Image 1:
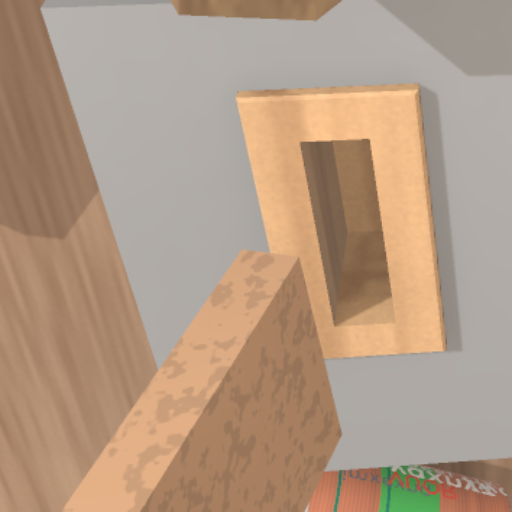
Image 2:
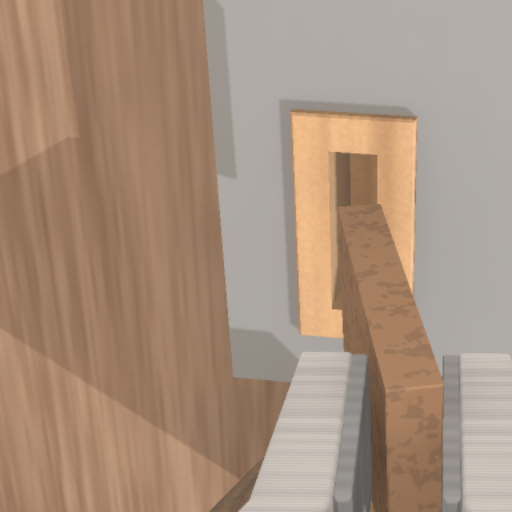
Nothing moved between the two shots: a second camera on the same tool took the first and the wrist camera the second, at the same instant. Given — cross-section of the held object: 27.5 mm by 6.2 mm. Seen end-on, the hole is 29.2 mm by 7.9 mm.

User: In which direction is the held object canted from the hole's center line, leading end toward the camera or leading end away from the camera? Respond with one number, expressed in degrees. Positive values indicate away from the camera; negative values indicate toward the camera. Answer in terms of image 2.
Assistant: 7

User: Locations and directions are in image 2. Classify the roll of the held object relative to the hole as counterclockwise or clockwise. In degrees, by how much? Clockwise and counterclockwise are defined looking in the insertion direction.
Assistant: counterclockwise, 1 degree

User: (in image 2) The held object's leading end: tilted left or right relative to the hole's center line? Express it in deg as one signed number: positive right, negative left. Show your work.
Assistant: Leading end at (361, 288)
30 mm back along its center line: (391, 400)
If it were straight, that would be at (321, 403)
The difference has a component of 63.5 px right
At about 7.94 px/mm, that's 63.5 / 7.94 = 8.0 mm
Its tail end leans asin(8.0 / 30) = 15° that way, so its leading end points left
Answer: -15

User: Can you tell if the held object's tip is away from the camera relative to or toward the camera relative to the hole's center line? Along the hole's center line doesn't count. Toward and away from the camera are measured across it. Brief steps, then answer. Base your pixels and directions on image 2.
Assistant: Image 2: leading end at (361, 288), hole at (353, 235)
Image 1: leading end at (295, 346), hole at (350, 238)
Let g be the gap along the axis, d the offset away from image 2's camera, and s the offset to the right in image 2
s ≈ 4.1 mm
In image 2 it looks 7.0 mm out along the axis: 0.47 g + 0.88 d - 0.02 s = 7.0
In image 1 it looks 12.3 mm out along the axis: 0.64 g - 0.76 d - 0.07 s = 12.3
Solving: g = 17.9 mm, d = -1.5 mm
Answer: toward
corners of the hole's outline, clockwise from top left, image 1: (299, 142), (369, 138), (395, 323), (334, 326)
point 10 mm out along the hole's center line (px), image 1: (343, 294)
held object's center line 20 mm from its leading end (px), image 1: (209, 497)
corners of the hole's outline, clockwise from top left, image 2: (328, 151), (377, 154), (376, 312), (331, 309)
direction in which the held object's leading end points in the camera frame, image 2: [-0.17, -0.47, 0.86]
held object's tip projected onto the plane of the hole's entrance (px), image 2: (379, 236)
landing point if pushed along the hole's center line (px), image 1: (314, 241)
